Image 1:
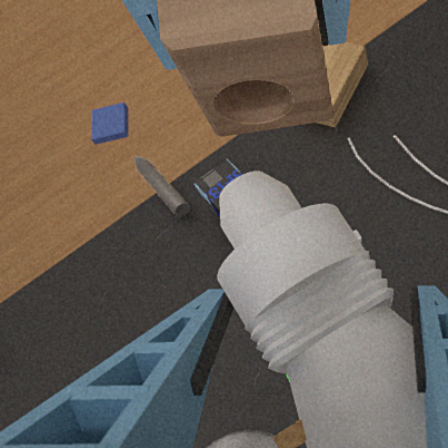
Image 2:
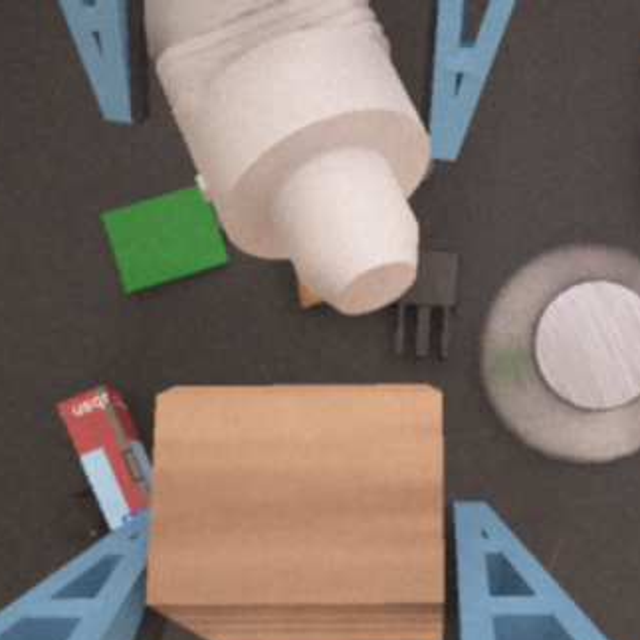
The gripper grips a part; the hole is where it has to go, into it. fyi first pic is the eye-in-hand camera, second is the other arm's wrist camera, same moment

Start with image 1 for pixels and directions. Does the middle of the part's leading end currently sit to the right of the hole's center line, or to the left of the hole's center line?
Left
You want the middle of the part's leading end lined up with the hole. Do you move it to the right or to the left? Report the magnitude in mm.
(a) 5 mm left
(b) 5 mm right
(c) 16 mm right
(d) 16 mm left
b
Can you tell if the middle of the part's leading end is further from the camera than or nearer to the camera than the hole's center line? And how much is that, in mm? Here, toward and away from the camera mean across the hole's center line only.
Nearer, 1 mm
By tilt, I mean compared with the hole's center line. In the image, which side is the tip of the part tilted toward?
Left
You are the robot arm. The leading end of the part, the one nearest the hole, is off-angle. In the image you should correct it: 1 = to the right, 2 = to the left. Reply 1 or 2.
1
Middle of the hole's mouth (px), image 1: (254, 103)
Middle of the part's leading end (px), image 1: (242, 187)
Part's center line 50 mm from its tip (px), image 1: (355, 366)
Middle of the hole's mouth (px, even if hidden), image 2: (341, 447)
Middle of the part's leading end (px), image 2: (376, 288)
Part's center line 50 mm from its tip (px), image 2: (244, 13)
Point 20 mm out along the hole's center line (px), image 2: (342, 313)
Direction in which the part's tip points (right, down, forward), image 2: [0.41, 0.88, -0.23]
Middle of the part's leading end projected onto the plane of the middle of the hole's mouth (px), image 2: (375, 442)
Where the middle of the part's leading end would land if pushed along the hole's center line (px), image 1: (233, 101)
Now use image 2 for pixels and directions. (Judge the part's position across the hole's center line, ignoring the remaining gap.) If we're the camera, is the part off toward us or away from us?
toward us
